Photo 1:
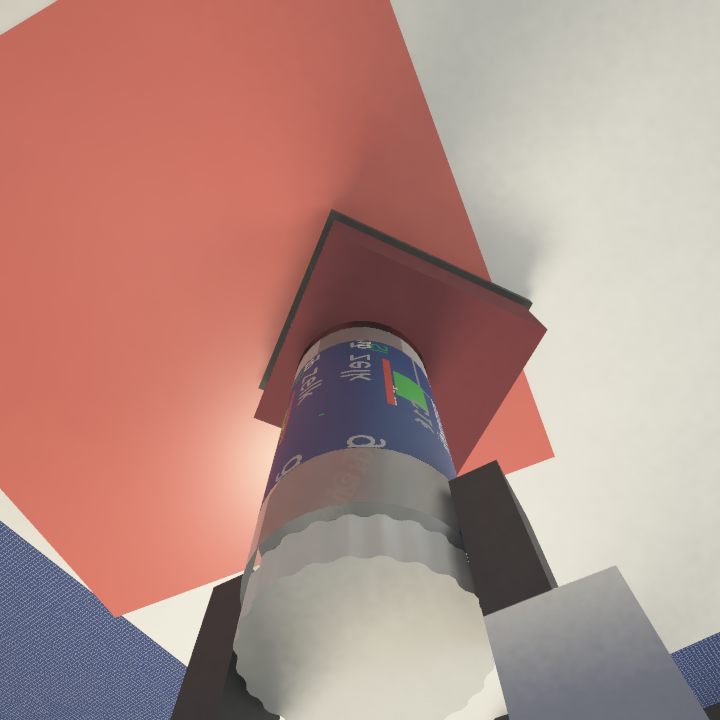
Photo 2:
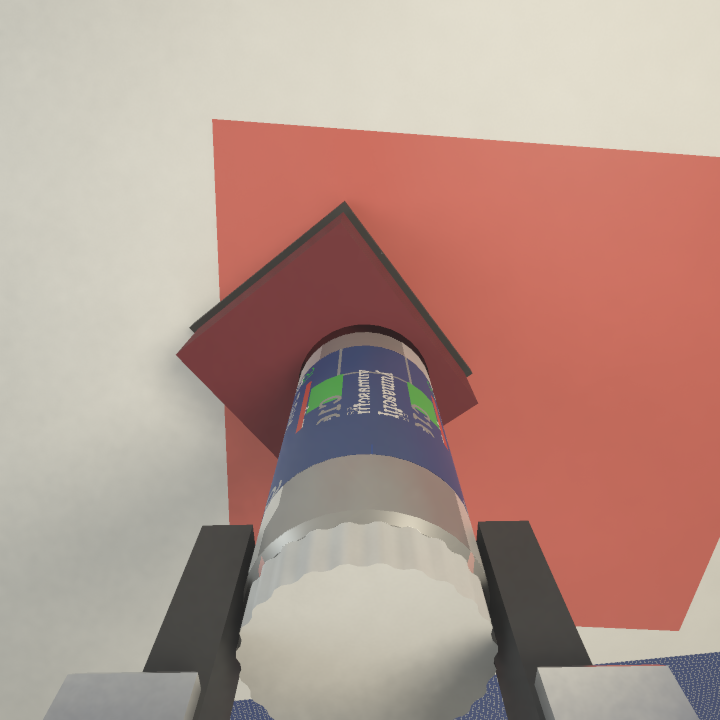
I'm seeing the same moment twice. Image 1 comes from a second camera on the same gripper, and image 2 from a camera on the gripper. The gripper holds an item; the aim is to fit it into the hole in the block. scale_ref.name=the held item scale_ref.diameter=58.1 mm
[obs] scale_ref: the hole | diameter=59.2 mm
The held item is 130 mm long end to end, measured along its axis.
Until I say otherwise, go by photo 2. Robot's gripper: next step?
It's lined up and straight, so slide it straight in.
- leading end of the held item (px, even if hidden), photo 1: [361, 388]
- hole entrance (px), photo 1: [361, 383]
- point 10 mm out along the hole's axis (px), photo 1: [361, 393]
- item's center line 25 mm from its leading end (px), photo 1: [361, 415]
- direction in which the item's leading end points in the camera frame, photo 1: [-0.01, -0.40, 0.92]
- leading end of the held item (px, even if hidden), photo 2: [364, 392]
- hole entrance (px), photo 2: [364, 386]
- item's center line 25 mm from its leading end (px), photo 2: [364, 420]
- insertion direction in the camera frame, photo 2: [-0.01, -0.40, 0.92]
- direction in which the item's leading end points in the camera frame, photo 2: [0.00, -0.40, 0.92]
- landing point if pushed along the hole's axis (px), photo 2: [364, 387]
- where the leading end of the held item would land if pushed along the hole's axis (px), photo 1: [361, 383]
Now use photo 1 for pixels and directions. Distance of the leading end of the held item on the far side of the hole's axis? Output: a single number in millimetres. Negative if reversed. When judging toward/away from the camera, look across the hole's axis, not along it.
0
